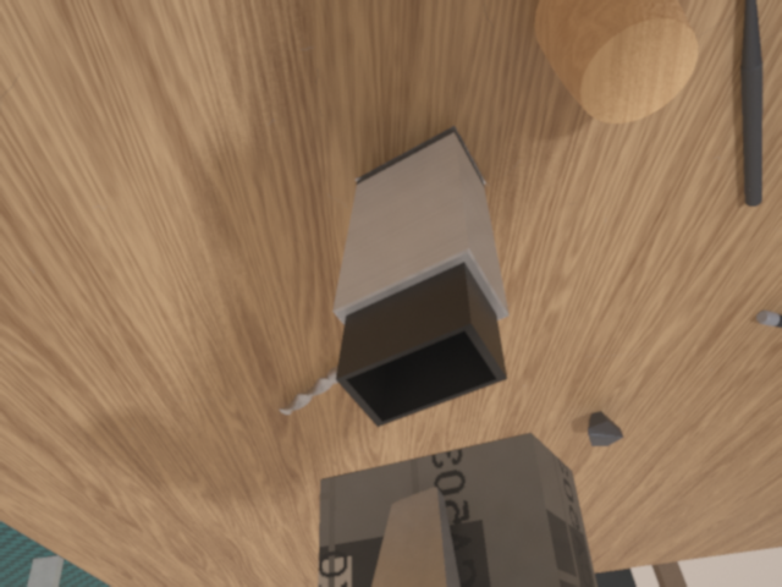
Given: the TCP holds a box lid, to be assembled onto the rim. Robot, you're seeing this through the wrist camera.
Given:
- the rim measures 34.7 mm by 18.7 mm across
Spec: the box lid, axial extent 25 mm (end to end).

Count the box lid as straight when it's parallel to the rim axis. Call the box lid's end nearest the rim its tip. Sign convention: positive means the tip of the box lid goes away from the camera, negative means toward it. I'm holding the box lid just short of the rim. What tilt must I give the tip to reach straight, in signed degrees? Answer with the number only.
20.1
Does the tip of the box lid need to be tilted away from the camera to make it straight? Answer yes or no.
yes
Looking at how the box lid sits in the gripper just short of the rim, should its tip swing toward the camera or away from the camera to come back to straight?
Its tip should swing 20.1° away from the camera.
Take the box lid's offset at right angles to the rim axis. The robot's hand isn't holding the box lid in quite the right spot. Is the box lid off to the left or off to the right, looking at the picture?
It's off to the right.
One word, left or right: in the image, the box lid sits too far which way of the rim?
right
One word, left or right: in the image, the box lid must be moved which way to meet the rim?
left
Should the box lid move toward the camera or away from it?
away
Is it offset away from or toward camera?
Toward
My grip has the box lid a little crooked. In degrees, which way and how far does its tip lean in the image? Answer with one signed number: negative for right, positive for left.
3.6°
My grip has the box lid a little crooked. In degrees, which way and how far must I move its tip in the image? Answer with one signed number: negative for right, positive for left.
-3.6°
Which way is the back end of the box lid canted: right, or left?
It's canted right.
